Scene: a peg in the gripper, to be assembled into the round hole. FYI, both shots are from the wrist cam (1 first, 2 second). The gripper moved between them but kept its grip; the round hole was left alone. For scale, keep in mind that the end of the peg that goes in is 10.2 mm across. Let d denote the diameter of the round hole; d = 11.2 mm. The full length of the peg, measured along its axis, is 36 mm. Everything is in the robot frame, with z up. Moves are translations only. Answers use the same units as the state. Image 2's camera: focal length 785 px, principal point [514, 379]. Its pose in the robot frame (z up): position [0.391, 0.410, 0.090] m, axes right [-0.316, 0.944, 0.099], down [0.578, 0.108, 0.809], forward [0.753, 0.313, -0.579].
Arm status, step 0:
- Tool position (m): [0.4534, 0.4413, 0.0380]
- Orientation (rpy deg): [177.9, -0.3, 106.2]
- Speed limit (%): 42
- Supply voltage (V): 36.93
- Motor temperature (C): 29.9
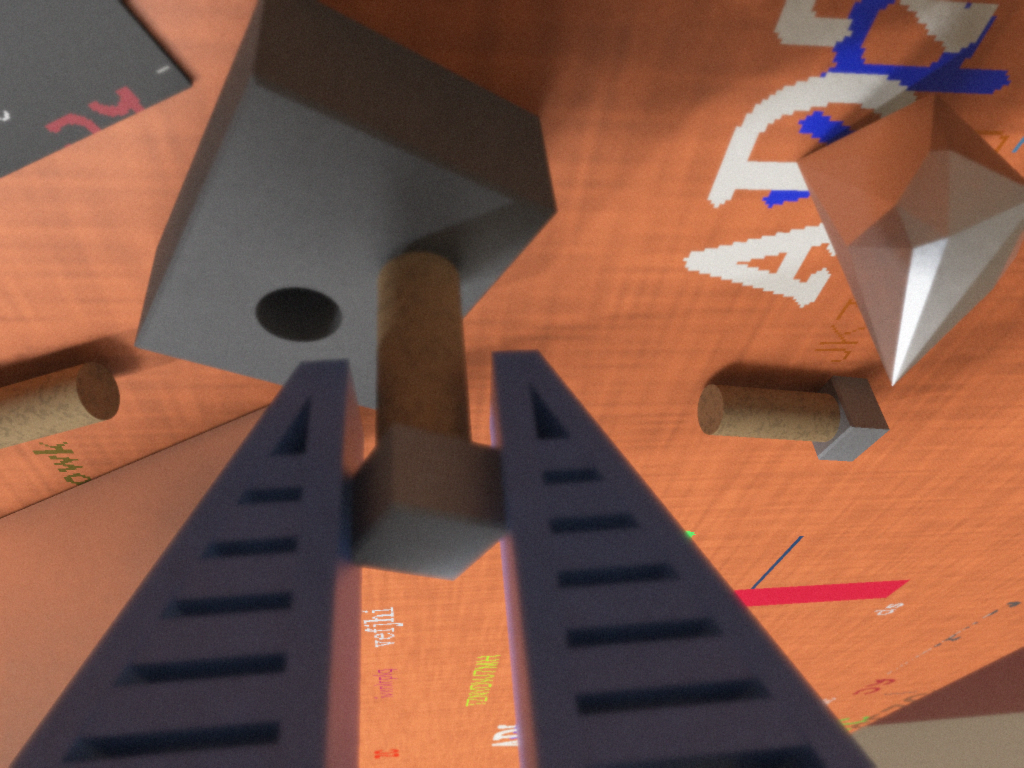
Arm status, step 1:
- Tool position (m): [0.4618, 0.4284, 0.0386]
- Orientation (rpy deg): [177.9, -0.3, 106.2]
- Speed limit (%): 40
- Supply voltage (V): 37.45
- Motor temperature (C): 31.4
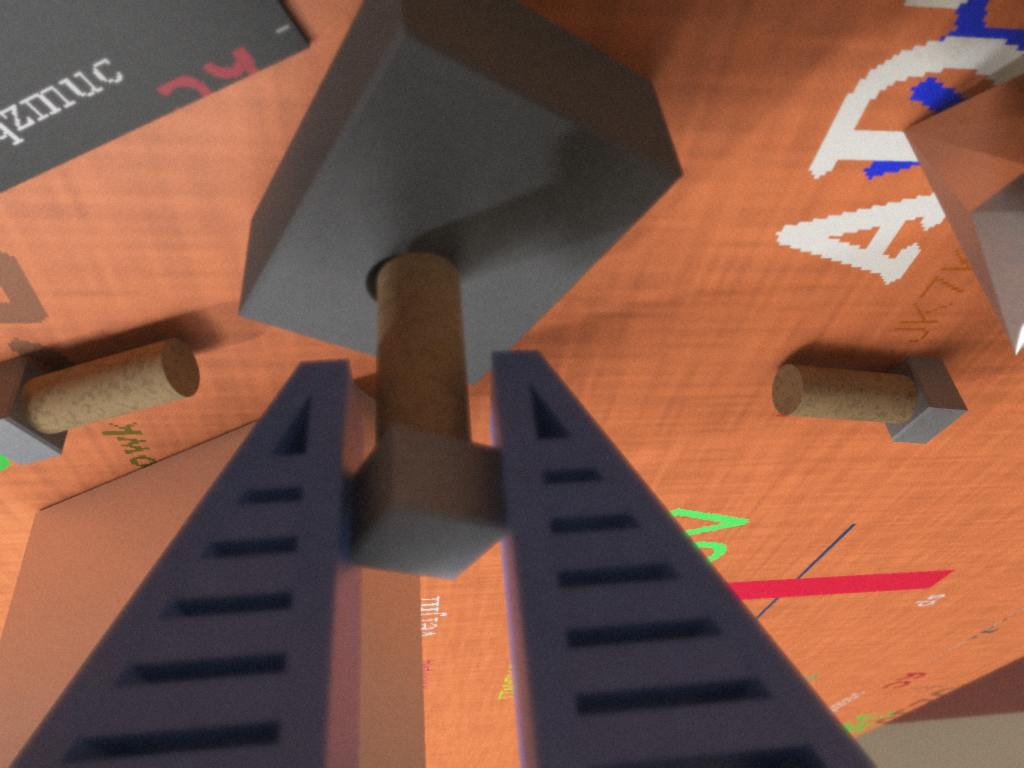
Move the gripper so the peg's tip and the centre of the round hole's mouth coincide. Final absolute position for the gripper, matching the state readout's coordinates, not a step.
[0.4651, 0.4279, 0.0360]
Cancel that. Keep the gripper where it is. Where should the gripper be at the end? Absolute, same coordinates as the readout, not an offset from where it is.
[0.4618, 0.4284, 0.0386]
